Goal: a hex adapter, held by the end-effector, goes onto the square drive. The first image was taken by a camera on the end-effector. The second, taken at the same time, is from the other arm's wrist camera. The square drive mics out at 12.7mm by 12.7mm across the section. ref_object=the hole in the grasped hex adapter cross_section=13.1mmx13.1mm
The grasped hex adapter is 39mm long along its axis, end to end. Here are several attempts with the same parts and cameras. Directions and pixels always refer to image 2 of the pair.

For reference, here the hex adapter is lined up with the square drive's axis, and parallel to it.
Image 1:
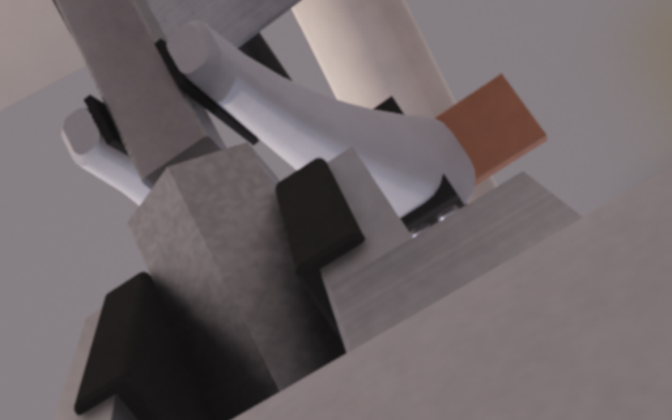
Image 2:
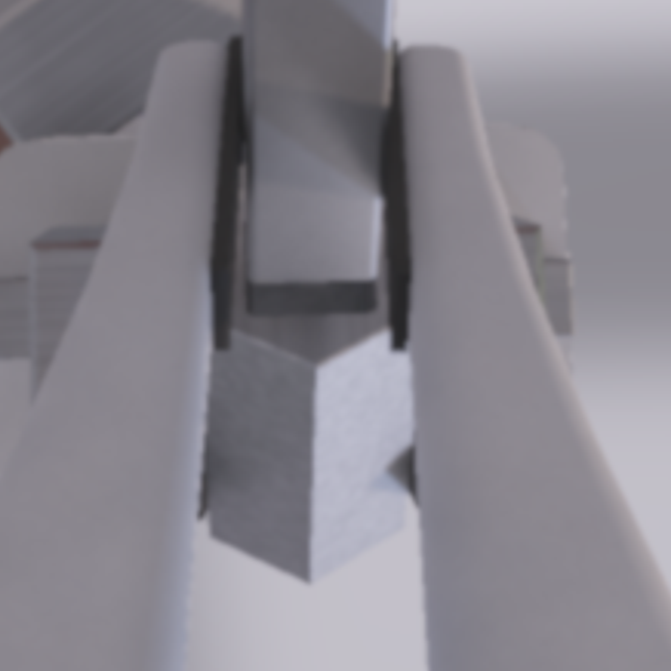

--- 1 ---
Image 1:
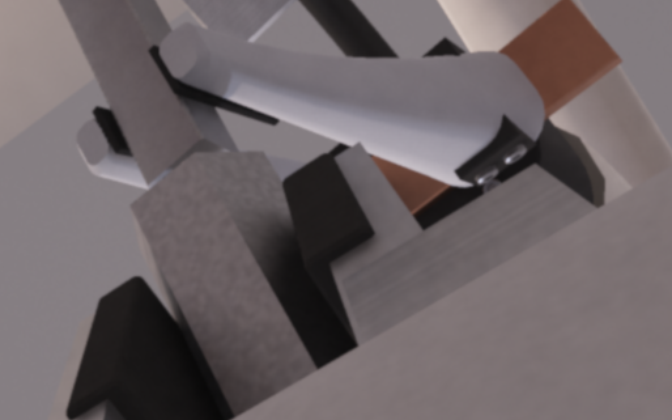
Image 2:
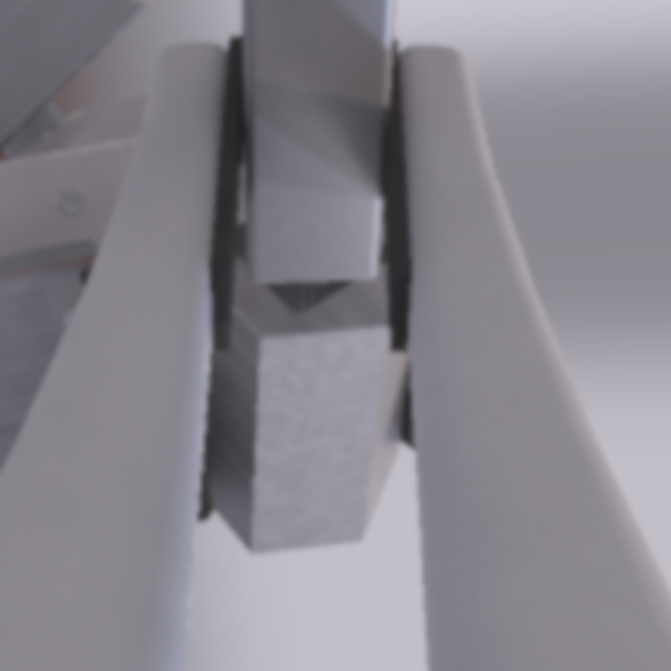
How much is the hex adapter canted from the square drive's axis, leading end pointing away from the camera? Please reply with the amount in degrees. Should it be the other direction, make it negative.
0

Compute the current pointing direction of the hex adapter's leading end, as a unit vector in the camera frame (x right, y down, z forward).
[0.04, -0.78, -0.63]

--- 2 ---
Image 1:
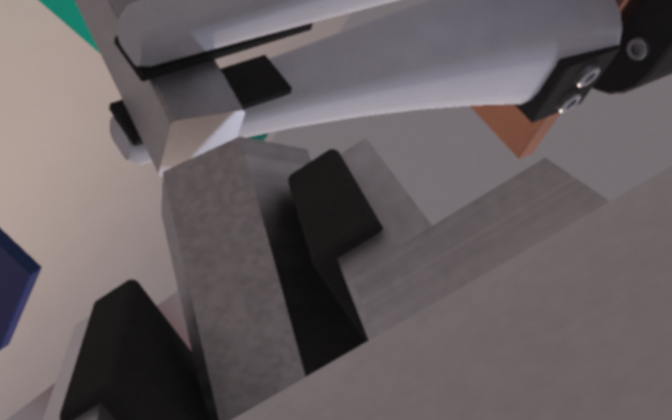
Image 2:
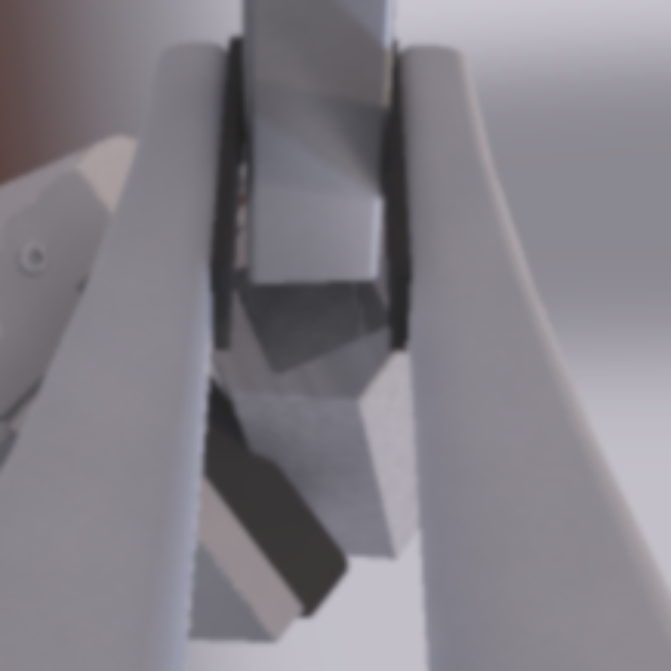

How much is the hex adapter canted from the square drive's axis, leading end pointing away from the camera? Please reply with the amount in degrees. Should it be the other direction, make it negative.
-9

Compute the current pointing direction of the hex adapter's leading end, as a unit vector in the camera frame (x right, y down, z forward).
[-0.14, -0.66, -0.74]

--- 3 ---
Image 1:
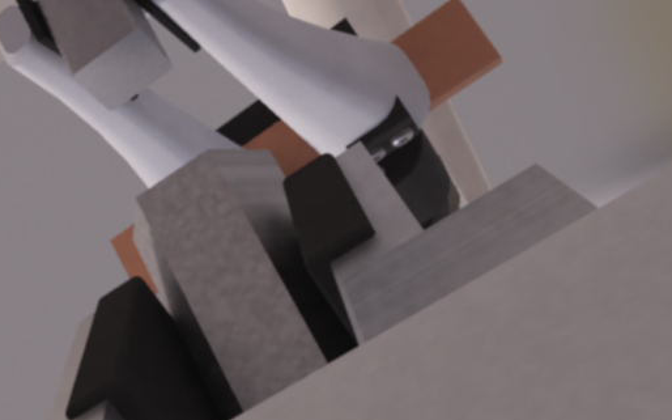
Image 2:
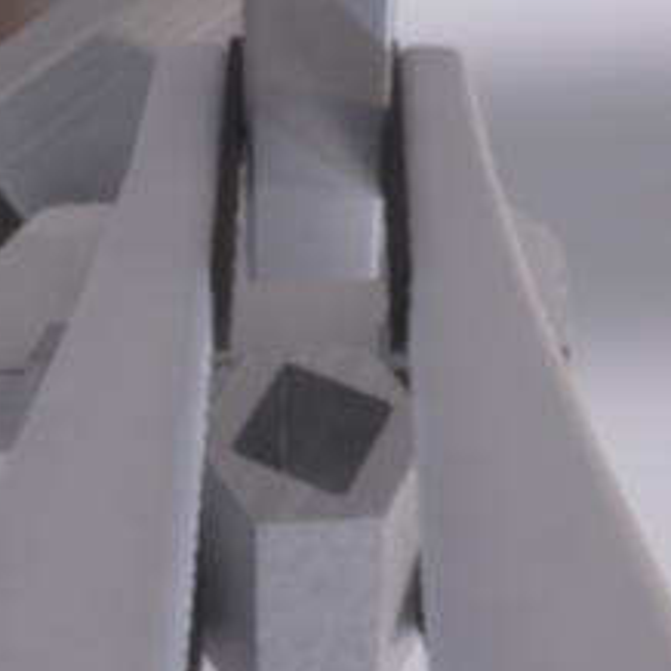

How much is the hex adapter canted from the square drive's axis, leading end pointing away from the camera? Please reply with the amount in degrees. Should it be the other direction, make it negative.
4

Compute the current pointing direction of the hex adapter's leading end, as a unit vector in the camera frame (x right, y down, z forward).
[0.01, -0.81, -0.58]

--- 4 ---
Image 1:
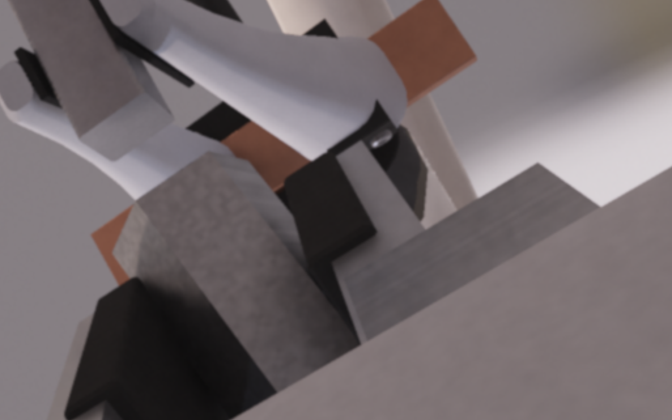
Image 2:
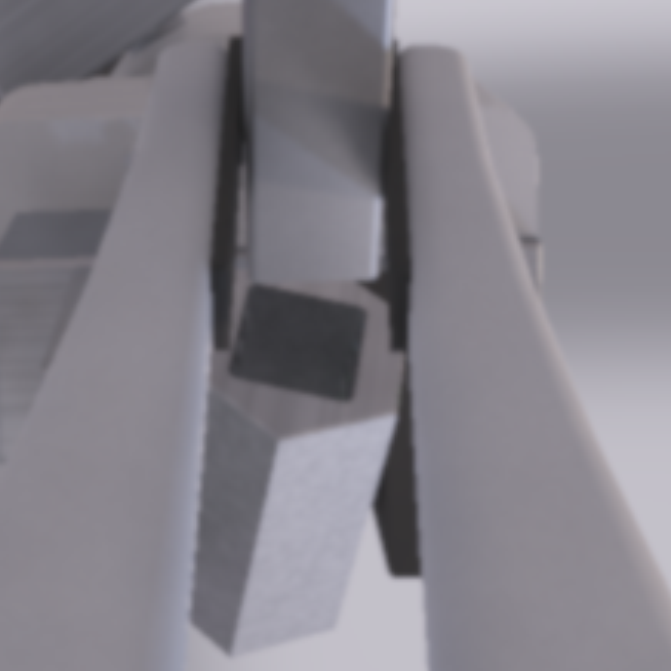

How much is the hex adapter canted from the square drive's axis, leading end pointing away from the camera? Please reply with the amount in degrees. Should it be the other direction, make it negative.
3

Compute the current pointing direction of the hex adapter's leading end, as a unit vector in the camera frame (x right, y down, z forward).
[0.15, -0.80, -0.59]

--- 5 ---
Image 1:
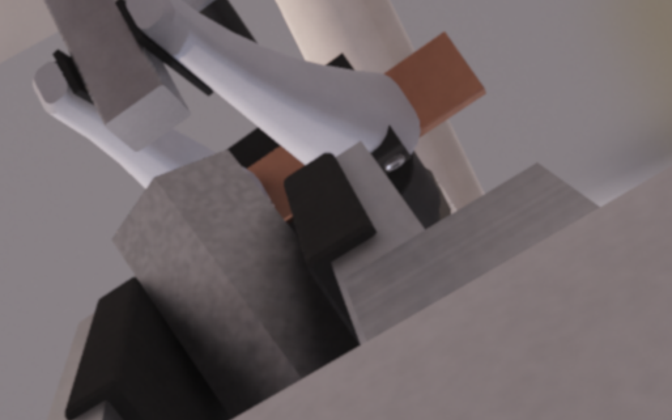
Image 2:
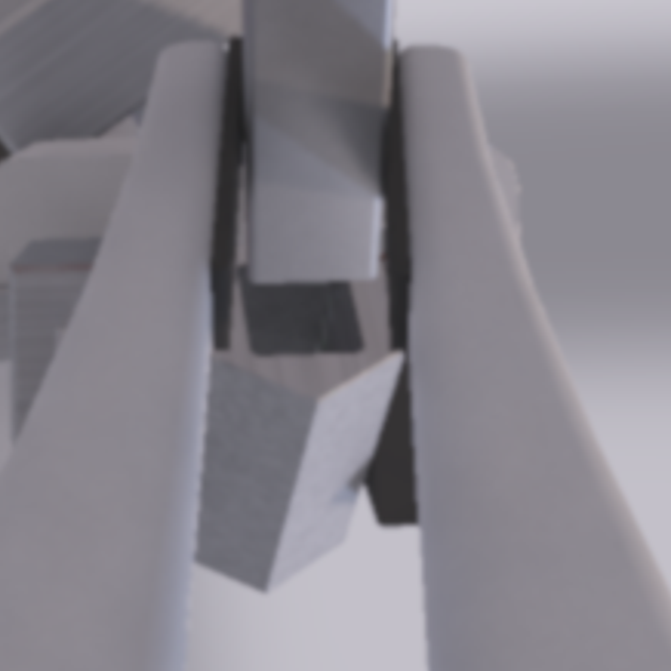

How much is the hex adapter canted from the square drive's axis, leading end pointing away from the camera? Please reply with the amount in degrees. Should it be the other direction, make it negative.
1

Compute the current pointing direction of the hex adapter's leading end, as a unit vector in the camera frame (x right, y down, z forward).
[0.16, -0.77, -0.62]
